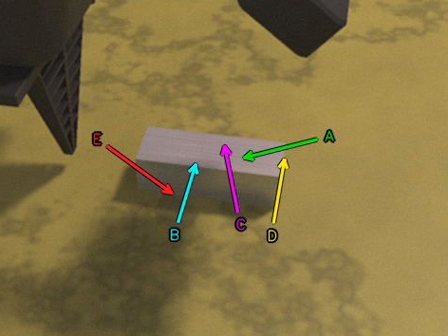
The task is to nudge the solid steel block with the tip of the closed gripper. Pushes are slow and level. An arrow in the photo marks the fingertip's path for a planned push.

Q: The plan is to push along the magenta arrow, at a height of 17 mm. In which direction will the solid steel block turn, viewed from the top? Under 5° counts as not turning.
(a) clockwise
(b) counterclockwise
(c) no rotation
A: b
